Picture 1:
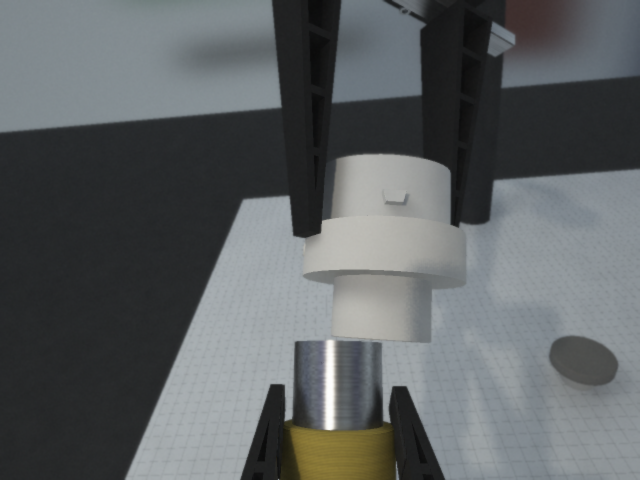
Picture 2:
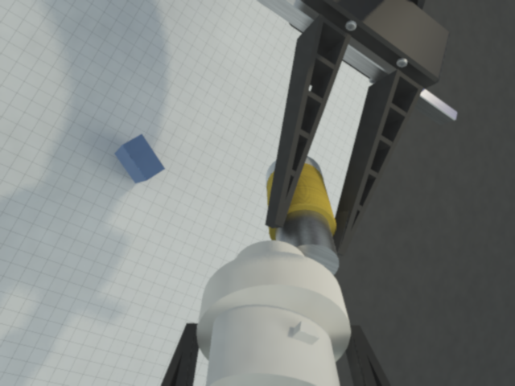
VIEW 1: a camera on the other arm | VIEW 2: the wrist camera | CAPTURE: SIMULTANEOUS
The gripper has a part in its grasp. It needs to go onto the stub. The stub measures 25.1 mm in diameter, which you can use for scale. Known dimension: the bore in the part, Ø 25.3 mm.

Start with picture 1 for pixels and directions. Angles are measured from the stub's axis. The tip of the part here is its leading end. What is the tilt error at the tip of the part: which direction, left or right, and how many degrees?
Left, 3°
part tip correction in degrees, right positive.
3
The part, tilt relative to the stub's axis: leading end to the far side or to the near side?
Far side
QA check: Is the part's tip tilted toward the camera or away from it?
The tip is tilted 3° away from the camera.
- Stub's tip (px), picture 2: (308, 266)
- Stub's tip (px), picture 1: (337, 342)
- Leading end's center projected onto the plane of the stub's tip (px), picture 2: (270, 266)
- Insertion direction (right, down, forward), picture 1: [-0.01, 0.96, -0.26]
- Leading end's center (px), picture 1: (380, 339)
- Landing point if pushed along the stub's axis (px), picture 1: (380, 344)
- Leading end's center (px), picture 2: (270, 269)
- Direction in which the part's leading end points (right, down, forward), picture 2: [0.00, -0.52, 0.85]
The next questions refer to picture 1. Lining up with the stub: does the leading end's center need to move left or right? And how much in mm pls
Left, 13 mm
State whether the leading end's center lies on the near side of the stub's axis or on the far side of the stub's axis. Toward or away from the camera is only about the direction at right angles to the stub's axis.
Far side
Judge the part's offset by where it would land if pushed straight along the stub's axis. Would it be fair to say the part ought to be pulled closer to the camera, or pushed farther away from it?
pulled
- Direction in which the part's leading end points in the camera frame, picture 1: [-0.06, 0.98, -0.20]
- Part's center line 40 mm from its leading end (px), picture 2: (274, 360)
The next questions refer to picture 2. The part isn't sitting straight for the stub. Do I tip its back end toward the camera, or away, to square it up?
Away
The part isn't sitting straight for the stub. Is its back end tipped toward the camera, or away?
Toward
